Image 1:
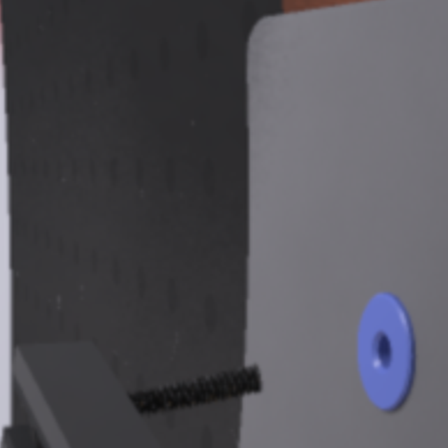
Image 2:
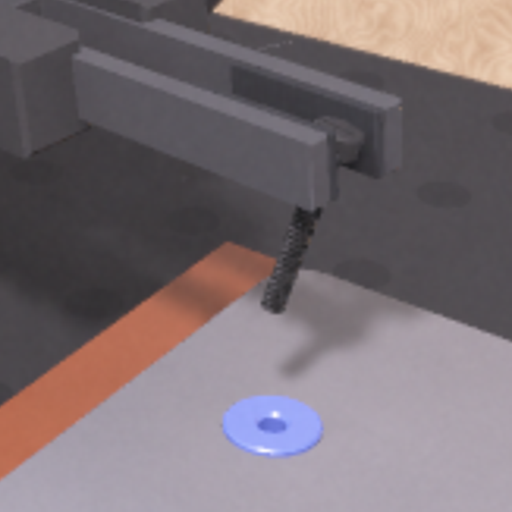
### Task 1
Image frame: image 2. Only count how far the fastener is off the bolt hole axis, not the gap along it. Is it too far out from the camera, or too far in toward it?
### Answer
Too far out from the camera, 2 mm.
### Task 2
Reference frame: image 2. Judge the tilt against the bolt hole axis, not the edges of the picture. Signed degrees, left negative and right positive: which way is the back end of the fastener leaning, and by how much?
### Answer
+13°
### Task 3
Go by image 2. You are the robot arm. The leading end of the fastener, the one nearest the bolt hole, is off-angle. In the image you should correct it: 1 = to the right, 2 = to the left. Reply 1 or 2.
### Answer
1
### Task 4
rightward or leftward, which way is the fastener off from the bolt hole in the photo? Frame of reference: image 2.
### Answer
leftward
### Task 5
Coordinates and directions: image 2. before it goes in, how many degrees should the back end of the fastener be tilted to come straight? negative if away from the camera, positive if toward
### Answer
+5°
